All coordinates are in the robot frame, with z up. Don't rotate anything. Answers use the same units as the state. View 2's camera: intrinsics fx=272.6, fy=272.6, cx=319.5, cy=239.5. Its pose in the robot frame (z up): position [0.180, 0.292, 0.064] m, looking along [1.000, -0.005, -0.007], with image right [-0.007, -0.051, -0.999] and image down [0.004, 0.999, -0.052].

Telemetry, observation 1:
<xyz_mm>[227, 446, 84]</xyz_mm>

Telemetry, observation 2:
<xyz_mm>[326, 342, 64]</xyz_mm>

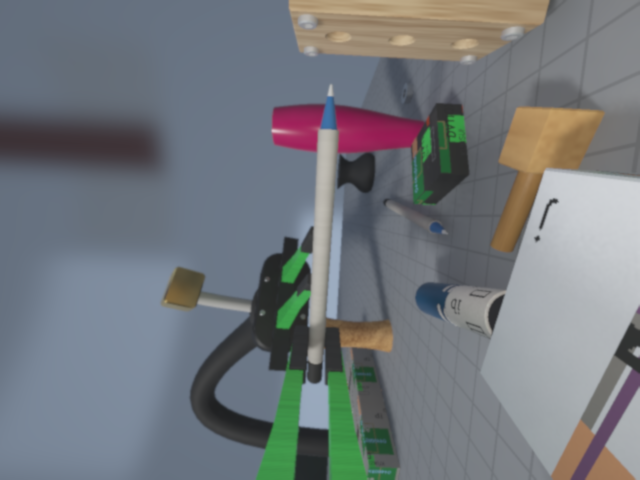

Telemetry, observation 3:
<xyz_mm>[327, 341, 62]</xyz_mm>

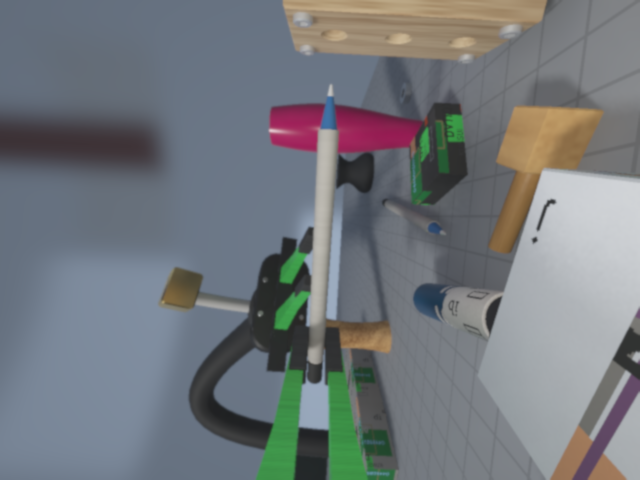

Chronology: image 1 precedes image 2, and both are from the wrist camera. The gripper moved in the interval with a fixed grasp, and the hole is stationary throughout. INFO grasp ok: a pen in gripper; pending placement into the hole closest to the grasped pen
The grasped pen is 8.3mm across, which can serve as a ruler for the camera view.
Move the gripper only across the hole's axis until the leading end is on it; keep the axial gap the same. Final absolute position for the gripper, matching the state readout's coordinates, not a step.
[327, 341, 62]
